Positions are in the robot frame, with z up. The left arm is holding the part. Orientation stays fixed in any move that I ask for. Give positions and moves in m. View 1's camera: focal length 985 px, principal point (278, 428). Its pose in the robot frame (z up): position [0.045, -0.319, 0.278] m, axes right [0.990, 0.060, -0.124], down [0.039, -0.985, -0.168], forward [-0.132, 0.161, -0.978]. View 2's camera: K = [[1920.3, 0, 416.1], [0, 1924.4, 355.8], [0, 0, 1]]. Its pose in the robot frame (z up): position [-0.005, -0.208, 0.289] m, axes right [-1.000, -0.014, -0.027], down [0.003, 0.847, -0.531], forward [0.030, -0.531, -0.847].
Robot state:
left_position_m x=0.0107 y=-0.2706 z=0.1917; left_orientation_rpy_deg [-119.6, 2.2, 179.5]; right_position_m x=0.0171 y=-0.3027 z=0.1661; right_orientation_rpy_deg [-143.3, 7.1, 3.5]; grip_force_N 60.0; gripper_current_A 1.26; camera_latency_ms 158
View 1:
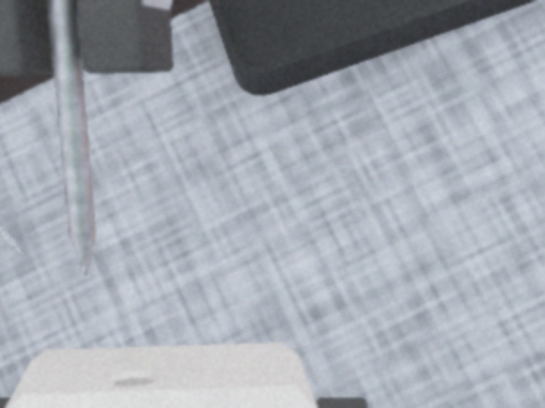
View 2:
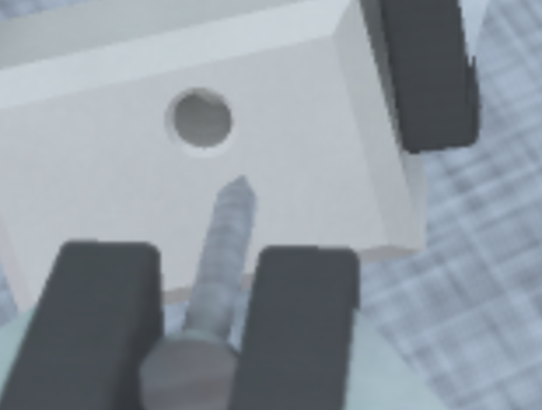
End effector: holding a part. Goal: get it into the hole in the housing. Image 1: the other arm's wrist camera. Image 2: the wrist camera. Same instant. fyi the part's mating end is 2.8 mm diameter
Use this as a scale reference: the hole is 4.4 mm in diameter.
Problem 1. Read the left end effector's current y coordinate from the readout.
-0.2706
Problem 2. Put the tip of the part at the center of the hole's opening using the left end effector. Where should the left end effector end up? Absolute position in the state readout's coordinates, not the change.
x=0.0150 y=-0.2802 z=0.1858
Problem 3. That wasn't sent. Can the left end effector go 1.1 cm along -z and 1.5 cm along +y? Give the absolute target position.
x=0.0107 y=-0.2556 z=0.1807
